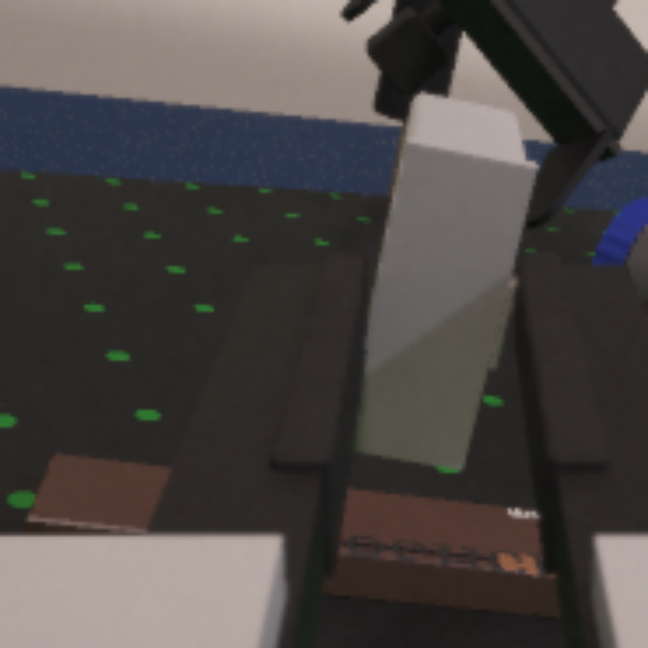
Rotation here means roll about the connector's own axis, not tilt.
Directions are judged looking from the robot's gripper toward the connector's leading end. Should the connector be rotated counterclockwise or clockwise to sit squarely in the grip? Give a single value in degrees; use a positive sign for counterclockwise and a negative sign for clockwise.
12
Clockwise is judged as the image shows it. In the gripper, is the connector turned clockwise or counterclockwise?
Clockwise
